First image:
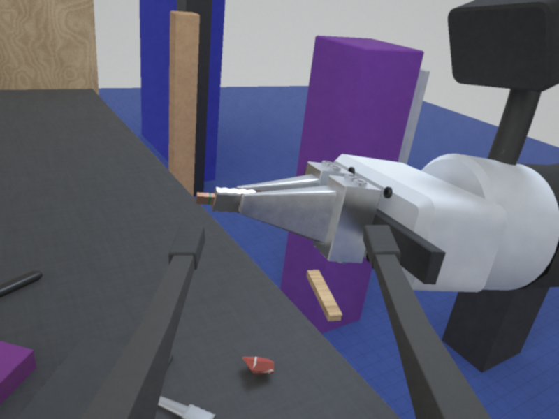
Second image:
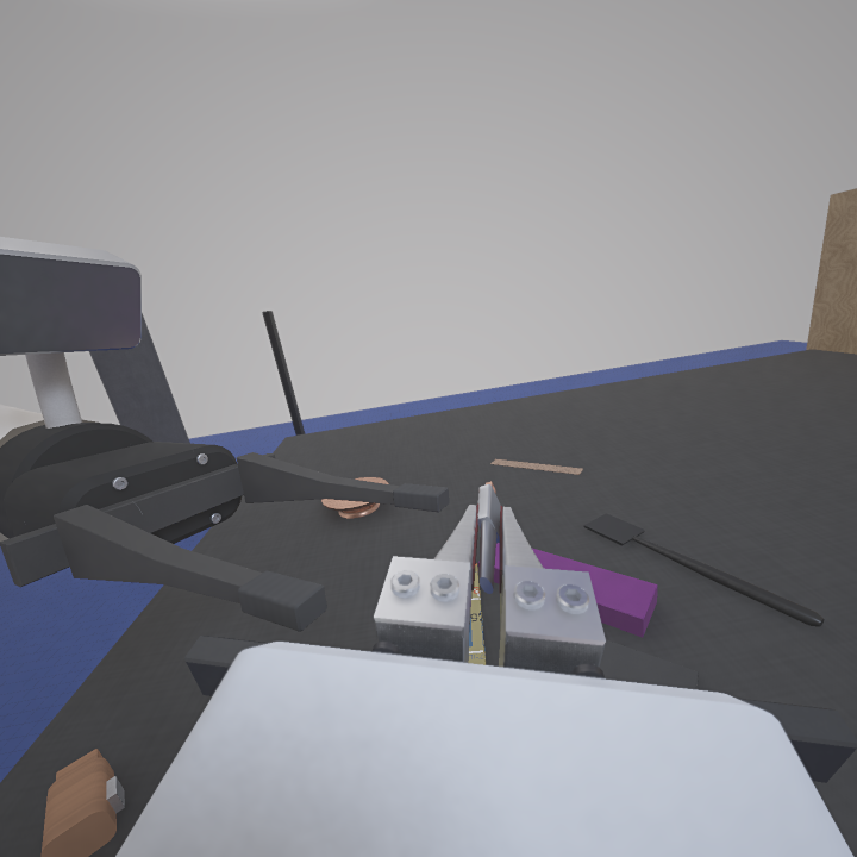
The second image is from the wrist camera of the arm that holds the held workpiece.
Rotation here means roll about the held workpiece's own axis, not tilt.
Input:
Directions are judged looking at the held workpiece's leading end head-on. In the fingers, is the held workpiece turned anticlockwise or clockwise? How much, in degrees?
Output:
Clockwise, 23 degrees
